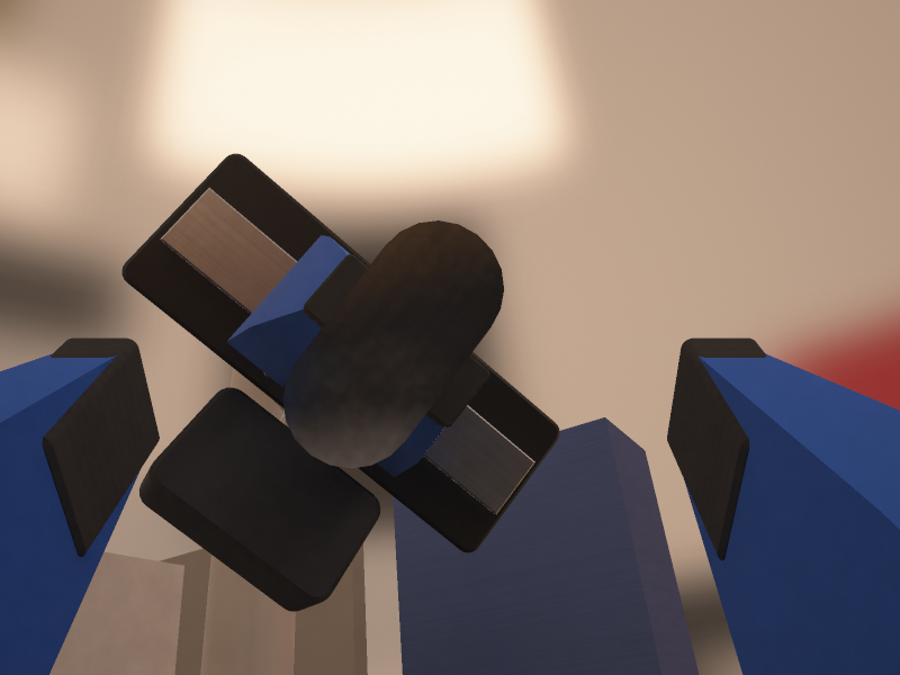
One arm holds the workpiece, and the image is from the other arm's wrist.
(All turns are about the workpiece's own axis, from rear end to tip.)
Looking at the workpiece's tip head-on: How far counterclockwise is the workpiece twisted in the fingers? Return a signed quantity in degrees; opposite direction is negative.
3.1

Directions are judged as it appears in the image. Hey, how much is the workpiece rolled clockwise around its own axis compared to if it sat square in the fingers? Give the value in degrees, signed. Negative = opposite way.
-3.1

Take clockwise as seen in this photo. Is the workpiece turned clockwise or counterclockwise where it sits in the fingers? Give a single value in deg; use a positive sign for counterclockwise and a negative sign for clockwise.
3.1

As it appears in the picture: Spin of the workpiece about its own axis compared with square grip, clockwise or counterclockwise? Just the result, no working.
Counterclockwise
